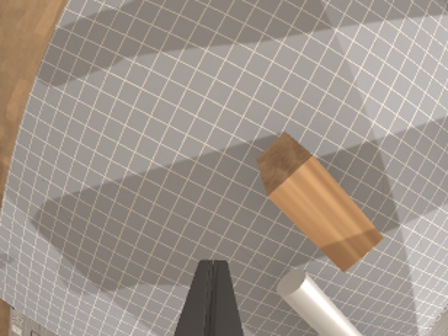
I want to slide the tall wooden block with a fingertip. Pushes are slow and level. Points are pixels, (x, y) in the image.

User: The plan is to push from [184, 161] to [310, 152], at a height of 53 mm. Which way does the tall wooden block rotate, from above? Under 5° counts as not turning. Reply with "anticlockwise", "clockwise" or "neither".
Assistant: clockwise

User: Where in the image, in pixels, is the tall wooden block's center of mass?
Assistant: [311, 193]
